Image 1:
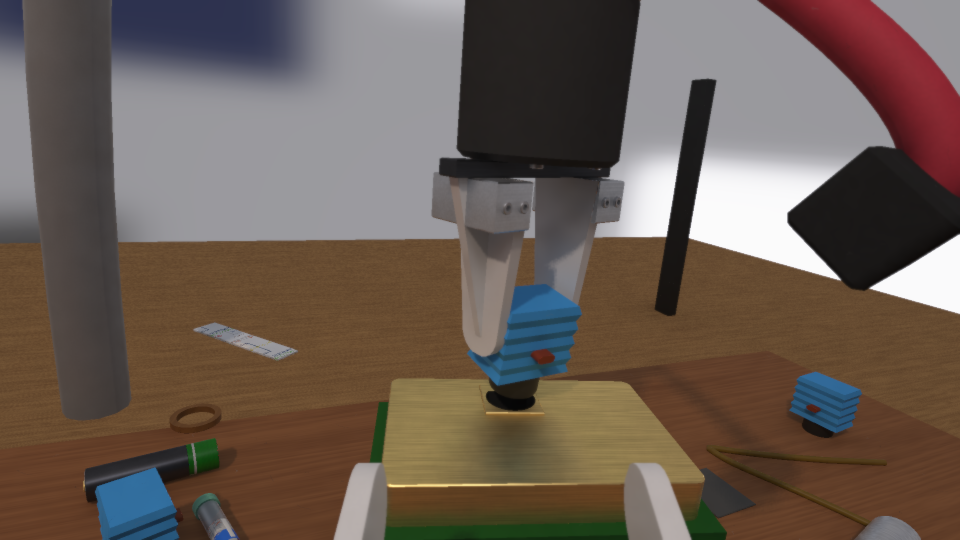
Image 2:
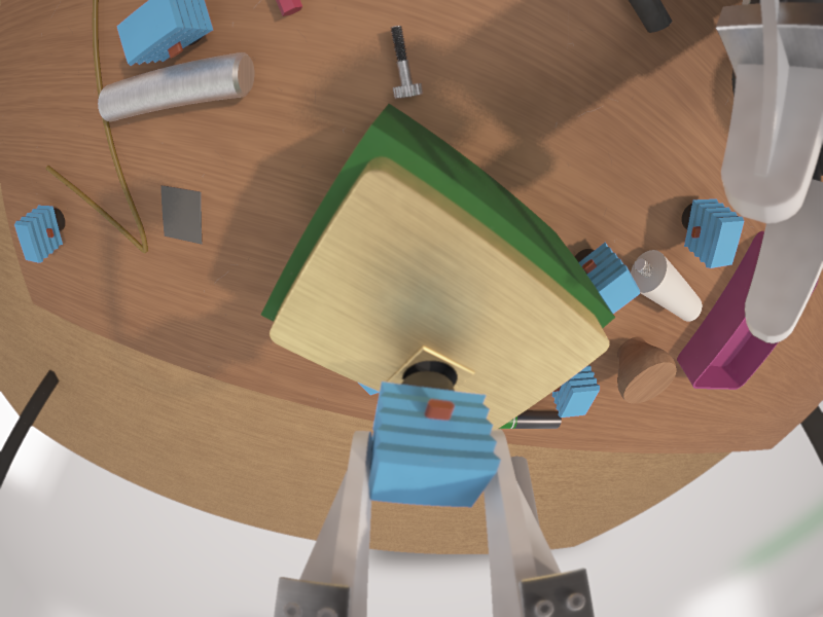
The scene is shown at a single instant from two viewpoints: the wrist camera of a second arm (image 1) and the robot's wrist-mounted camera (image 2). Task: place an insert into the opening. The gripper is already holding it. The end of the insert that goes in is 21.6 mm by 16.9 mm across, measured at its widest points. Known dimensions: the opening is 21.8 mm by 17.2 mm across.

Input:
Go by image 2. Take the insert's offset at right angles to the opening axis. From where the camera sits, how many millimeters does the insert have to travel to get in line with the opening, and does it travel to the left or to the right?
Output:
2 mm, to the right

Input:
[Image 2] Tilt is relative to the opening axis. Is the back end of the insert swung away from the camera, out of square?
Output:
No

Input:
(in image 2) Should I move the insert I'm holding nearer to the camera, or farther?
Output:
I should move it nearer.

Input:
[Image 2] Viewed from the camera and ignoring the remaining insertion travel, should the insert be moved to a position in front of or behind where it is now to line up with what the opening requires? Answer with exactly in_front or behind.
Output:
in_front

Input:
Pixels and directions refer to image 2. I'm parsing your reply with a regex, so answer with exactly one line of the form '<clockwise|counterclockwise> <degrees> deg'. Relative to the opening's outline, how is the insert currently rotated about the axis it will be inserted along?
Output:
counterclockwise 25 deg

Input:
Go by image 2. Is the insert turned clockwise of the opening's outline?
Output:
No.
